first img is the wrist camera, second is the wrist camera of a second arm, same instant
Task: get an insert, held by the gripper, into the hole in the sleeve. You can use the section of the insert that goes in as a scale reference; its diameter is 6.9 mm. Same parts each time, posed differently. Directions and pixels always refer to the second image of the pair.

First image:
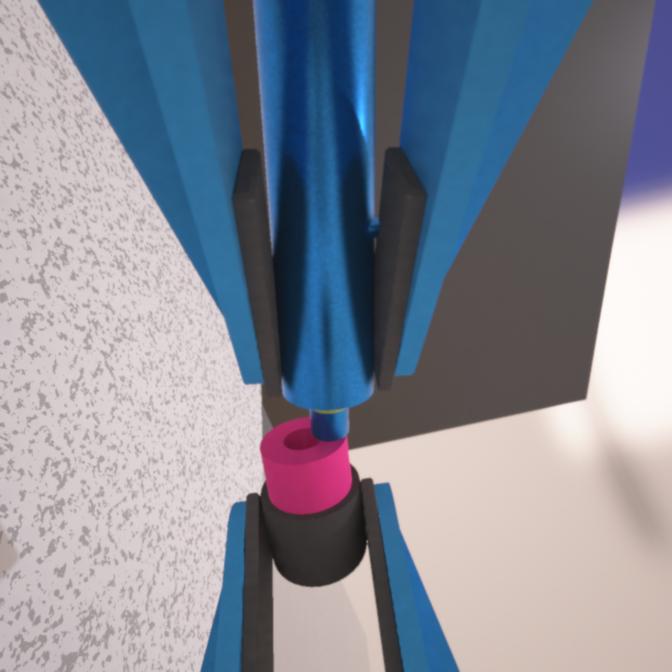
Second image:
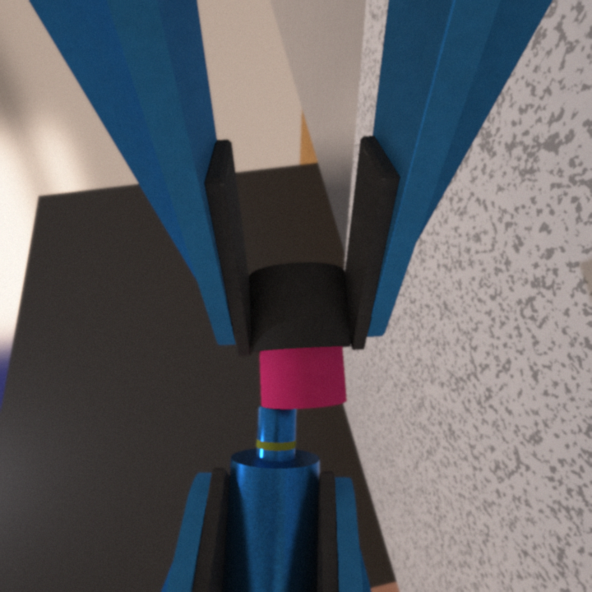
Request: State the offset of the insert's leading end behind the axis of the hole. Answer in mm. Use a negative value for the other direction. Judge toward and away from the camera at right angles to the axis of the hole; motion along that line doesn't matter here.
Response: 0

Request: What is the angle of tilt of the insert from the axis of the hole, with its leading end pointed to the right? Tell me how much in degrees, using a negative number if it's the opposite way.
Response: 5

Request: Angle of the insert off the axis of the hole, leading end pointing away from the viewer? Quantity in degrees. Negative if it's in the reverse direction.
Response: 2

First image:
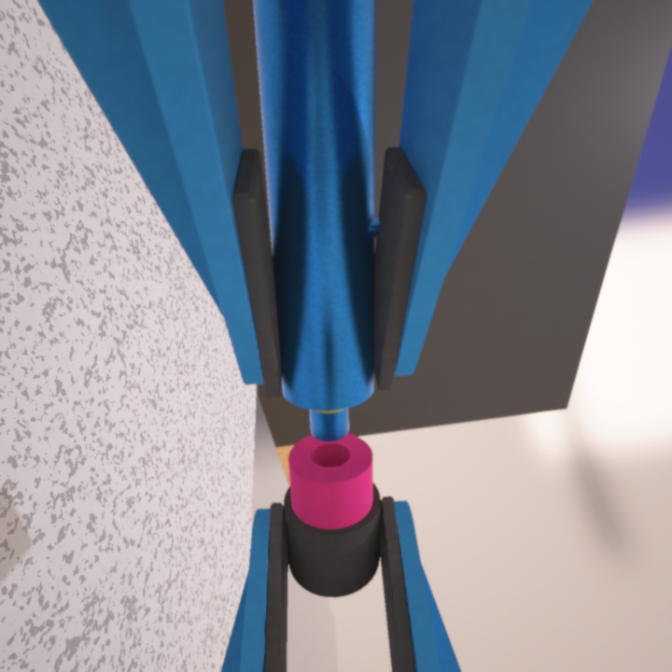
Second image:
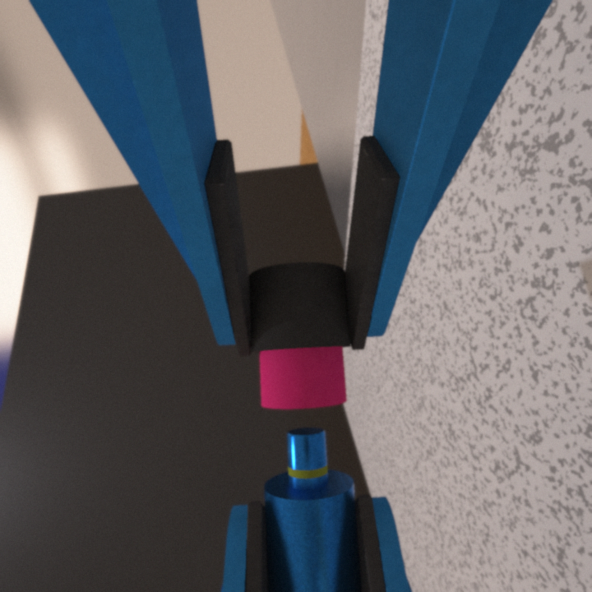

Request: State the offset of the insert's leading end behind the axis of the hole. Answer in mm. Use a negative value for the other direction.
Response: 0

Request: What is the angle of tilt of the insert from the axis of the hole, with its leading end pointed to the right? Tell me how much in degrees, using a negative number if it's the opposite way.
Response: 0

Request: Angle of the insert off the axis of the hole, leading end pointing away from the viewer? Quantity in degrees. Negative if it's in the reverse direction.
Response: 0

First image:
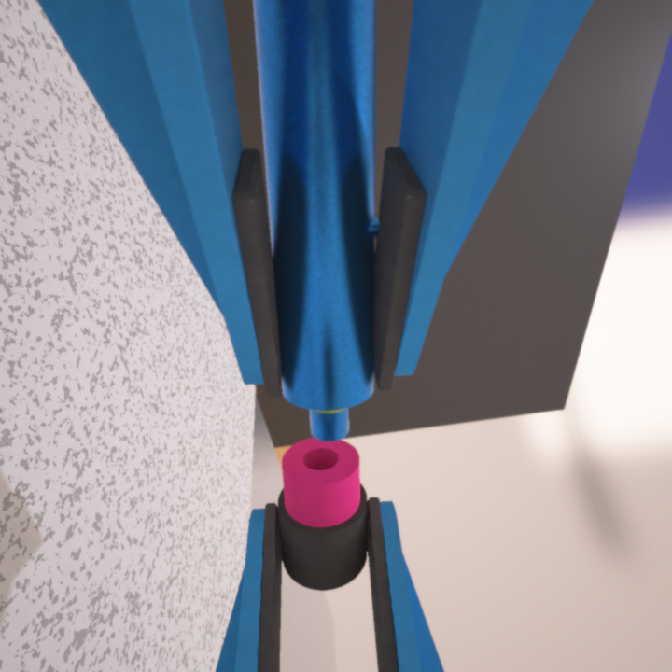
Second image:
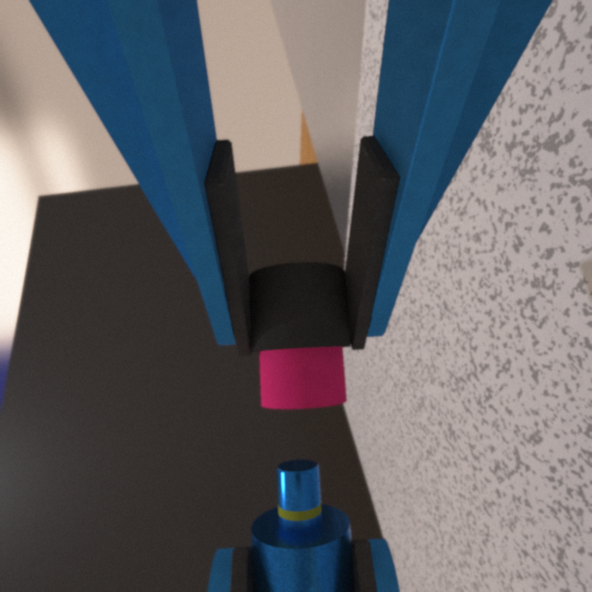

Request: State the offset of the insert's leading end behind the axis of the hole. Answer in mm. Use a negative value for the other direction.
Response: -5

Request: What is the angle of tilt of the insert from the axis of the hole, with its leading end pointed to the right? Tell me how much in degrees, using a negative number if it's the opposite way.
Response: 0

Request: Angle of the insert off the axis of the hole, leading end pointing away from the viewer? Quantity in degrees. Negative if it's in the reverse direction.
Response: 0

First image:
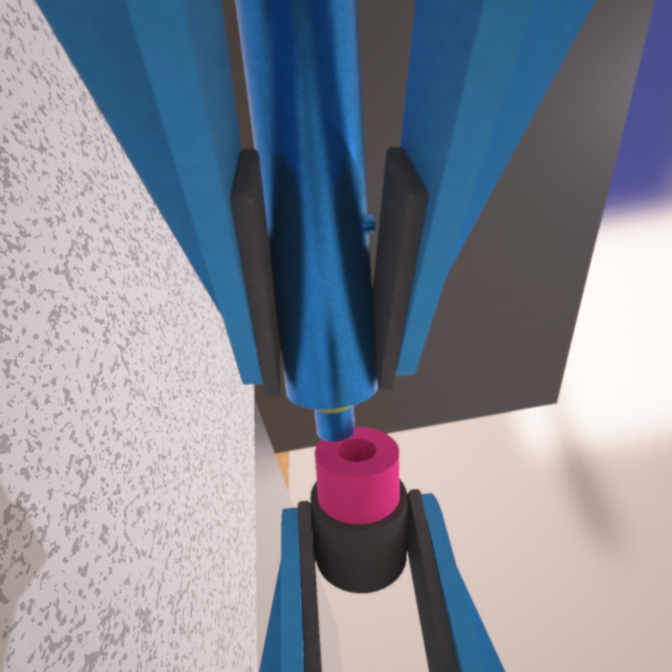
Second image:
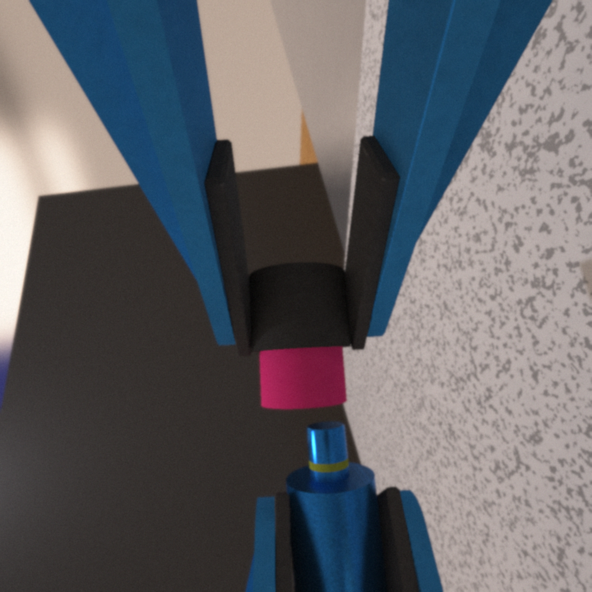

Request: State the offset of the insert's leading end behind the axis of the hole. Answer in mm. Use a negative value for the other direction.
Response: 0

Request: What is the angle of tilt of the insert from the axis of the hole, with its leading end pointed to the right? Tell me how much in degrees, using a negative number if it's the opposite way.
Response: -2

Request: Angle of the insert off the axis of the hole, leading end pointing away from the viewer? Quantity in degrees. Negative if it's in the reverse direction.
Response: -1
